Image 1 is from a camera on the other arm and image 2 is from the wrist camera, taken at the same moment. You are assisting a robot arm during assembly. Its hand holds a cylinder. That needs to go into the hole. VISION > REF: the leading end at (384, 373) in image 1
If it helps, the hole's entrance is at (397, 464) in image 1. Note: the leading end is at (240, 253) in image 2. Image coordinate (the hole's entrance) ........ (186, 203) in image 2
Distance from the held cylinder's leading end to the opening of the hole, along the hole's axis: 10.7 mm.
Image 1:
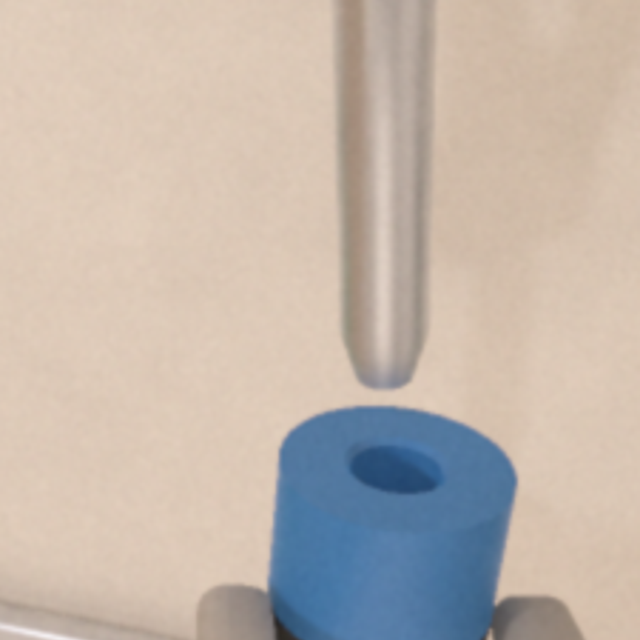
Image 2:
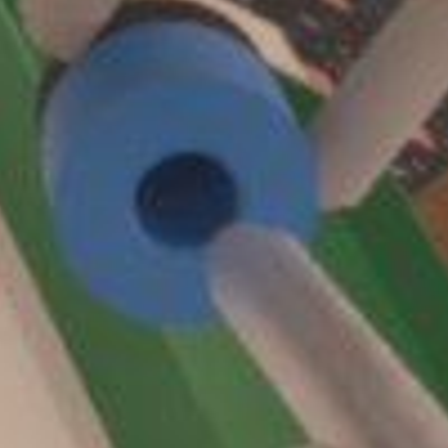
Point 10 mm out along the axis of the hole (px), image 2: (202, 249)
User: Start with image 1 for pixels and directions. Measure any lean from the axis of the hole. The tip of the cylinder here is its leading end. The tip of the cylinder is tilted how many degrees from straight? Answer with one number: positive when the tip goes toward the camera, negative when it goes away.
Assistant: -6°
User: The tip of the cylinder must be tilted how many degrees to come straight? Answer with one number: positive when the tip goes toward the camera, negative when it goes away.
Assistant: +6°
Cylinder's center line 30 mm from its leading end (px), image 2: (370, 417)
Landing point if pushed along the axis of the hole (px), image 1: (371, 472)
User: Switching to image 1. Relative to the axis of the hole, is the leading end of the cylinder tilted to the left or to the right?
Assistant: Right
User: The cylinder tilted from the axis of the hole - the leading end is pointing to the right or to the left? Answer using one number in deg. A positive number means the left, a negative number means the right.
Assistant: -6
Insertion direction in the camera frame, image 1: [-0.05, 0.86, 0.50]
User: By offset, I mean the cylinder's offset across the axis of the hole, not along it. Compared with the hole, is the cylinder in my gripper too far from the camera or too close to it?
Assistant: It's too close to the camera.
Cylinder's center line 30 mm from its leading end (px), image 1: (383, 56)
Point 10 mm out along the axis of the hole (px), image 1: (409, 373)
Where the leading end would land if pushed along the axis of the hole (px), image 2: (222, 204)
